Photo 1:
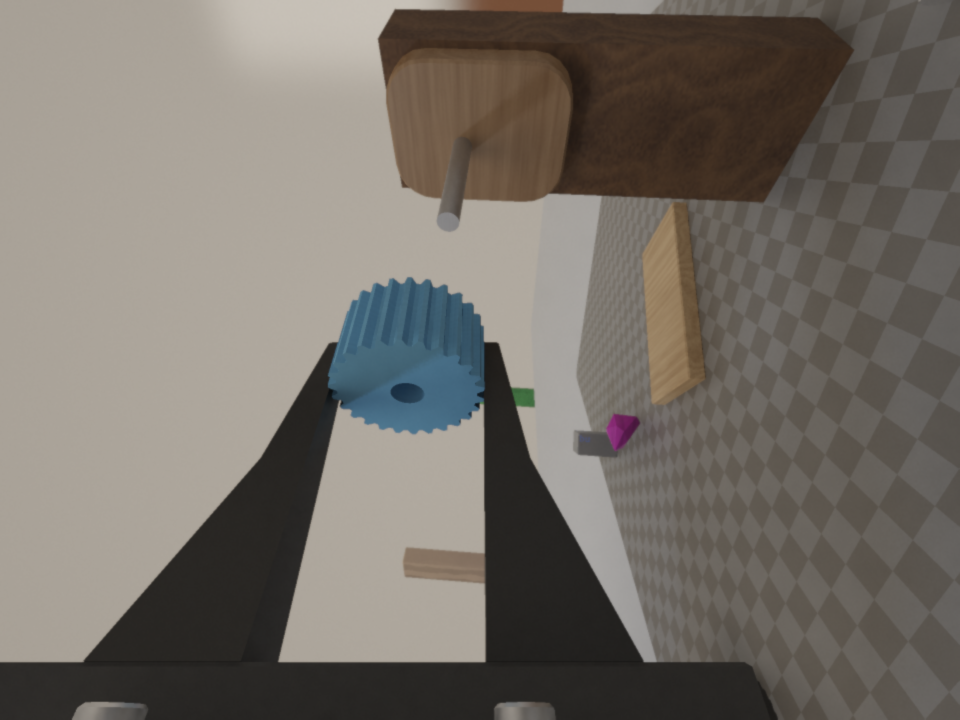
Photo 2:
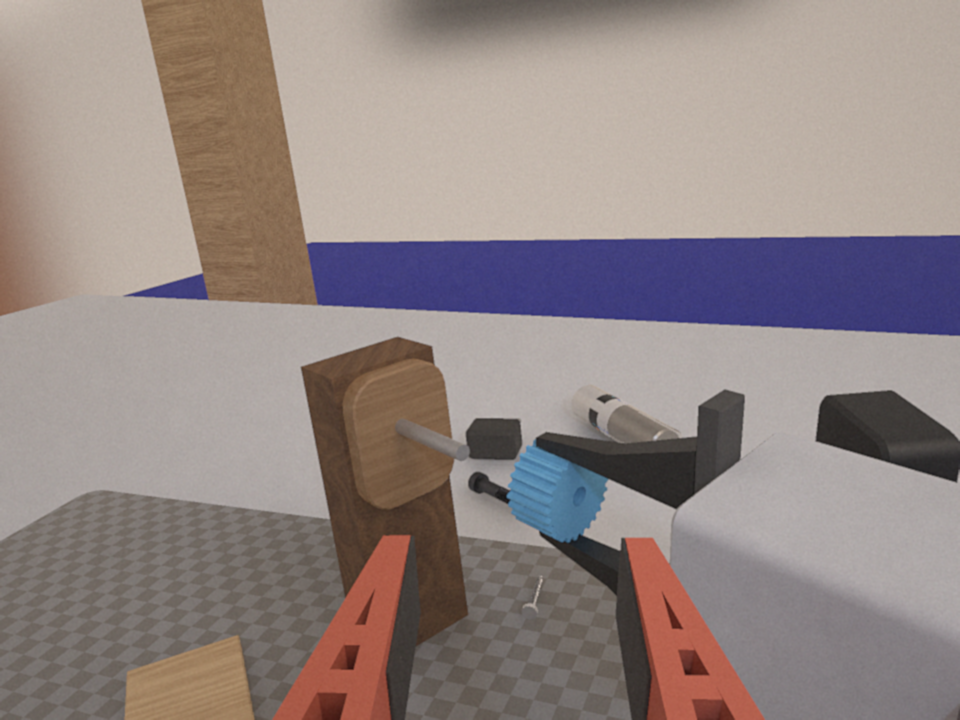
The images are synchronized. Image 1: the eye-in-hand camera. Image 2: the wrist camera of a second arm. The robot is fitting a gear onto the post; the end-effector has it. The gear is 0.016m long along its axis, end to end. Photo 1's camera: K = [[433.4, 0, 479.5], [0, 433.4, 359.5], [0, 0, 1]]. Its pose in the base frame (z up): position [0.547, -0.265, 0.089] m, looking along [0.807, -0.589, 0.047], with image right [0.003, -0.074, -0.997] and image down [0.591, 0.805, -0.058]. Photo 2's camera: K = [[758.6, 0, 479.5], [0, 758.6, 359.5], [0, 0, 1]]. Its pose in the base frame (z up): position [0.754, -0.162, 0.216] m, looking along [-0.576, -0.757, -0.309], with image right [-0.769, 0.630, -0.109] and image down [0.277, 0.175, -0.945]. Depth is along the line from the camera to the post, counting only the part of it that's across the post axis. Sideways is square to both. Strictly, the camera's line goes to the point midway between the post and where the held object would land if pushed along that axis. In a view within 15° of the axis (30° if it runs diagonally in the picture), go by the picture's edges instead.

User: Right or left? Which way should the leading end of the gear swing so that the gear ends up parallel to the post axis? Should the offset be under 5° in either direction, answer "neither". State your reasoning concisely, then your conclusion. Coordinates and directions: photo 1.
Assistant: Leading end at x=415, y=331
10 mm back along its center line: x=410, y=368
If it were straight, that would be at x=407, y=371
The difference has a component of 2.7 px right
At about 5.25 px/mm, that's 2.7 / 5.25 = 0.5 mm
Its rear end leans asin(0.5 / 10) = 3° that way, so its leading end points left
Answer: neither
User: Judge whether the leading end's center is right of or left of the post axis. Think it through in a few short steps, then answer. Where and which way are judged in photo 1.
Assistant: Leading end at x=415, y=331, post at x=447, y=222
Gap along the axis ≈ 37.8 mm
Pushed straight on, it lands at x=439, y=219
Its miss has a component of 8.7 px left
Scale that way ≈ 3.9 px/mm
Offset = 8.7 / 3.9 = 2.2 mm
Answer: left
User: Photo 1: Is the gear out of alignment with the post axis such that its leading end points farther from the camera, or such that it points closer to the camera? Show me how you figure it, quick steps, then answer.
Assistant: Leading end at x=415, y=331
10 mm back along its center line: x=410, y=368
If it were straight, that would be at x=407, y=371
The difference has a component of 3.0 px closer to the camera
At about 2.86 px/mm, that's 3.0 / 2.86 = 1.0 mm
Its rear end leans asin(1.0 / 10) = 6° that way, so its leading end points farther from the camera
Answer: farther
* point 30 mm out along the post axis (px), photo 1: x=431, y=307
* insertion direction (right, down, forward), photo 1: [0.07, -0.80, 0.59]
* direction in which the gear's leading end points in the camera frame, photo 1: [0.00, -0.75, 0.66]
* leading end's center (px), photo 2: x=538, y=478
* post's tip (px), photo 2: x=462, y=452
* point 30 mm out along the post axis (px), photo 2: x=520, y=478
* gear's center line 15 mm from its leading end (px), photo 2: x=577, y=495
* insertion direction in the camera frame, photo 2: [-0.63, -0.18, 0.76]
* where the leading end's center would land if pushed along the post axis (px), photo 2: x=463, y=446
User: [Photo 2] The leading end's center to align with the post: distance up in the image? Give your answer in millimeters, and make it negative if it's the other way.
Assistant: -2.1
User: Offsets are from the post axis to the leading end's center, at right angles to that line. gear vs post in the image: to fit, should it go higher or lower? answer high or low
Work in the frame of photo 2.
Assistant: low
